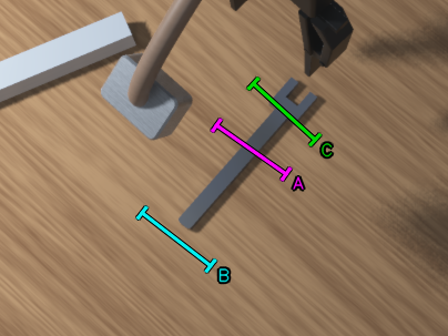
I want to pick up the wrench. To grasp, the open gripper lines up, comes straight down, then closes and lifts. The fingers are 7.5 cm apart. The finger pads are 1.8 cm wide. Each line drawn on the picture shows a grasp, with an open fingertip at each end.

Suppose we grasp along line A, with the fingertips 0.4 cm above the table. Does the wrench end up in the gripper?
Yes.
